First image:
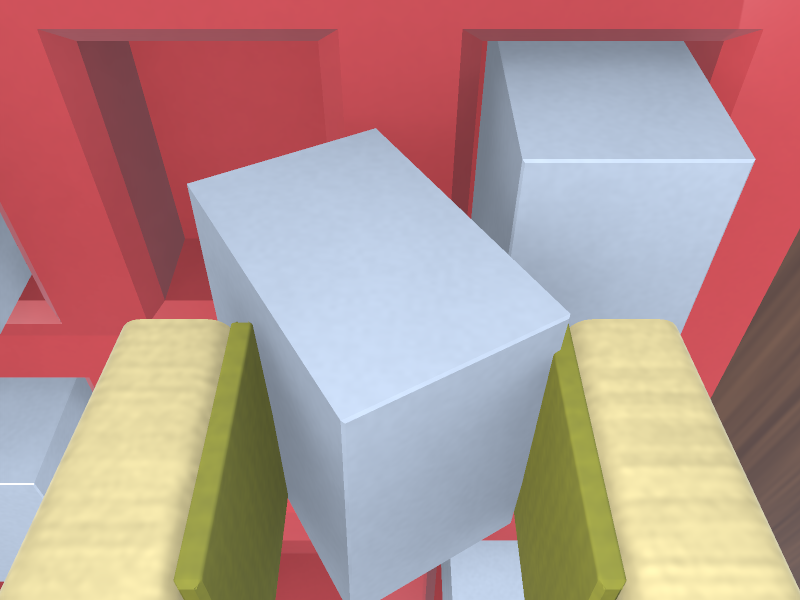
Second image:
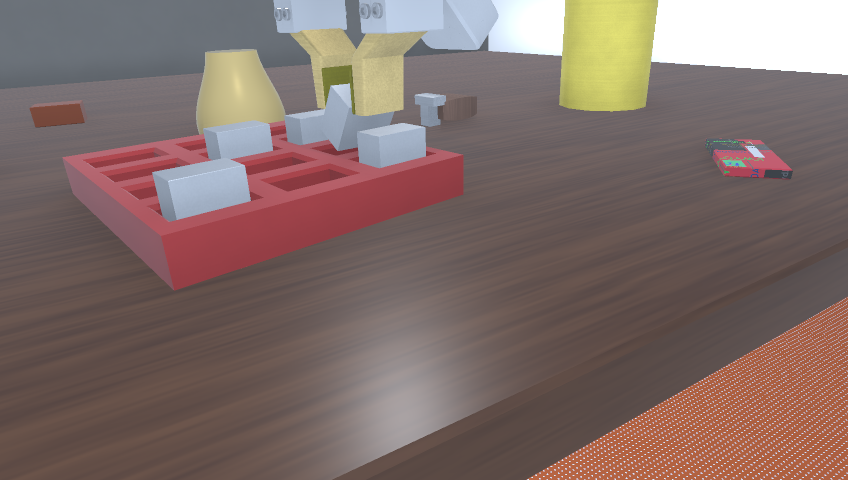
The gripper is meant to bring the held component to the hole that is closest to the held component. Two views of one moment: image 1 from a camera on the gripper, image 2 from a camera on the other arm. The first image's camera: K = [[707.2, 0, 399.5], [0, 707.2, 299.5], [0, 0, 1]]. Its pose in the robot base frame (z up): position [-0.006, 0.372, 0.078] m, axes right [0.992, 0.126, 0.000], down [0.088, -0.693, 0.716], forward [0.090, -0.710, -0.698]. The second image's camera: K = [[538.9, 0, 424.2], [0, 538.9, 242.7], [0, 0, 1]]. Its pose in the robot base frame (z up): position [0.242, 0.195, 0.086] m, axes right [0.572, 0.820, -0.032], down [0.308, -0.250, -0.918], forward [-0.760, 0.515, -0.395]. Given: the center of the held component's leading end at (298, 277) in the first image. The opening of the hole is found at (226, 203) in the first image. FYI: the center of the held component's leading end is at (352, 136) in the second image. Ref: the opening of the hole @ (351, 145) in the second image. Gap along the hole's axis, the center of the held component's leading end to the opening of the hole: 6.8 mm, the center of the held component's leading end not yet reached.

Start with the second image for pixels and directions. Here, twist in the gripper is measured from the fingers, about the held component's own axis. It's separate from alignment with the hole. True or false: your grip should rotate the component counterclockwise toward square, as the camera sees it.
True
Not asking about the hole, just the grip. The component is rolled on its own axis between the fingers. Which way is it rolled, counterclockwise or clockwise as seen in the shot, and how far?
Clockwise, 2°
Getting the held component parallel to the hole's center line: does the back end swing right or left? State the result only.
left
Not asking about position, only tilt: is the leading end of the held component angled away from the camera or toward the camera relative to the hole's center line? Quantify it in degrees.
27° away
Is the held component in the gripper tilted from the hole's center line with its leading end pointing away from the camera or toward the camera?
away
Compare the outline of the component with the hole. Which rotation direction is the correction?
Counterclockwise
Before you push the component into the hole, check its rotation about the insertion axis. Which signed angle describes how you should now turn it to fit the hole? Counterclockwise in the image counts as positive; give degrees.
+2°
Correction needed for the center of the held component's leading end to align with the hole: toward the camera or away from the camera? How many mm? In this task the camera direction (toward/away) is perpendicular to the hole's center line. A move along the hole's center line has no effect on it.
8 mm away
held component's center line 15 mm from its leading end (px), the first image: (373, 381)
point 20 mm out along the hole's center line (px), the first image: (184, 354)
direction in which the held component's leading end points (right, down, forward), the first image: [-0.52, -0.62, 0.59]
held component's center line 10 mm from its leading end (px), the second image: (357, 120)
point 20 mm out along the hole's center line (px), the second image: (348, 107)
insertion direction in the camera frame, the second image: [0.03, 0.92, 0.40]
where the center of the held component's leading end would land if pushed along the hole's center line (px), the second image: (353, 149)
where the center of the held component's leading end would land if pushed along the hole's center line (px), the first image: (304, 232)
